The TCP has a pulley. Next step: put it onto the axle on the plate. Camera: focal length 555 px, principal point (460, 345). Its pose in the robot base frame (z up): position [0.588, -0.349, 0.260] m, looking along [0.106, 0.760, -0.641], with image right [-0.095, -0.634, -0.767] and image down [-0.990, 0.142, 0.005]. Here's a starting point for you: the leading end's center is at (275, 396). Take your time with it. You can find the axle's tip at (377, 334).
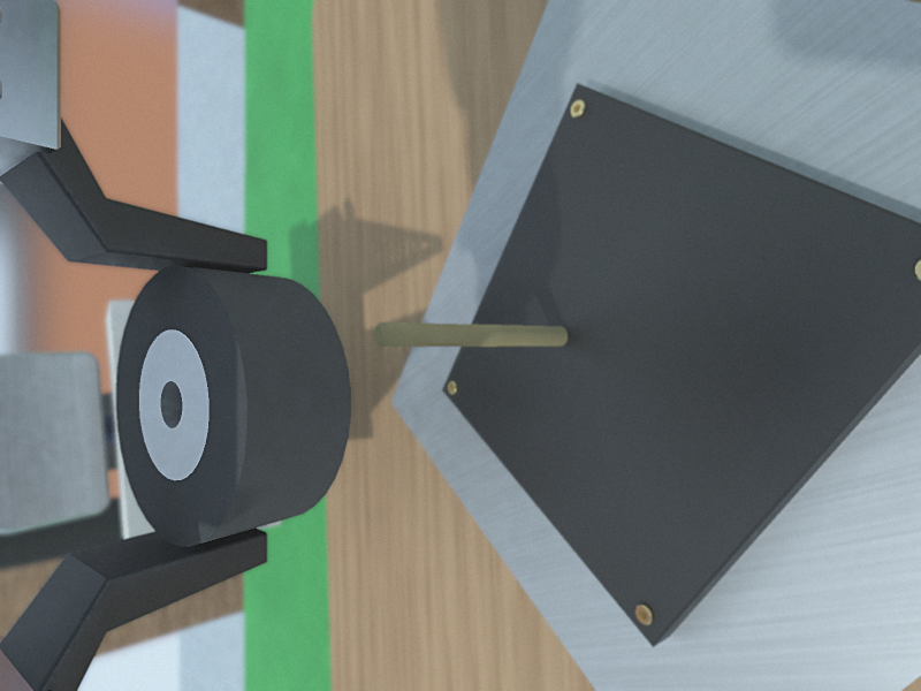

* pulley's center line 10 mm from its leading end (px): (221, 400)
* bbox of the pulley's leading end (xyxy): [214, 278, 354, 516]
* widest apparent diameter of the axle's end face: 17 px
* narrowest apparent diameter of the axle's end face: 9 px
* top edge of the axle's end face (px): (377, 325)
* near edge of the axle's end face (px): (382, 334)
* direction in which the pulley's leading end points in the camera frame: [0.62, 0.00, 0.79]
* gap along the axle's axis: 21.0 mm
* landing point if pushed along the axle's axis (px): (377, 389)
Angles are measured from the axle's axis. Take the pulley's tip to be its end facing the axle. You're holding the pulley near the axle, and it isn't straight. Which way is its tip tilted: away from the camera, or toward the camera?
away
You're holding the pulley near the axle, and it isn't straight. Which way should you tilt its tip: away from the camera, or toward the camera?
toward
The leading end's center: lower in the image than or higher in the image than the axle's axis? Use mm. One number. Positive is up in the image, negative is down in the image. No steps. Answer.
-11.1
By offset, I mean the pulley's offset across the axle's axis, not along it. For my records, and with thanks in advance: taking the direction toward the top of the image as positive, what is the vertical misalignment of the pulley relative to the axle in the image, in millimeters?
-11.1 mm
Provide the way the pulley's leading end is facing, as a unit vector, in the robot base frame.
[0.02, 0.20, -0.98]
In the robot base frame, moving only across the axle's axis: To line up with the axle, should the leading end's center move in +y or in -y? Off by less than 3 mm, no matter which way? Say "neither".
neither
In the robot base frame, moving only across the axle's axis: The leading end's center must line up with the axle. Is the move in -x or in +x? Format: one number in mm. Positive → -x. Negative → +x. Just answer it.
-11.0
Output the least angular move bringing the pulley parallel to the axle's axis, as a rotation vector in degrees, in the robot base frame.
[-12, 1, 0]
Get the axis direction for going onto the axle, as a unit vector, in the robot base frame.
[0.00, 0.00, -1.00]
